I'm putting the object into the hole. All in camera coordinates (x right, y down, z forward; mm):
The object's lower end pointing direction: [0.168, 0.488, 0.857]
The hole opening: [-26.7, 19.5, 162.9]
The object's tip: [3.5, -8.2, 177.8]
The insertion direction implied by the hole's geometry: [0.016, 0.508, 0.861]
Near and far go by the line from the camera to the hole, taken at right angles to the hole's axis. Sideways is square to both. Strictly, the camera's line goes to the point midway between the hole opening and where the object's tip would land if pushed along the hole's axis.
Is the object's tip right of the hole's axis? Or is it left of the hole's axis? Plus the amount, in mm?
Right, 35.1 mm
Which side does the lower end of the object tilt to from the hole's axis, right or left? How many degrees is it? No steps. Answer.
Right, 8.7 deg
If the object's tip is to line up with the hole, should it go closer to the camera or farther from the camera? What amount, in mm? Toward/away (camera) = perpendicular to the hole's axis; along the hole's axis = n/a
Closer, 25.9 mm
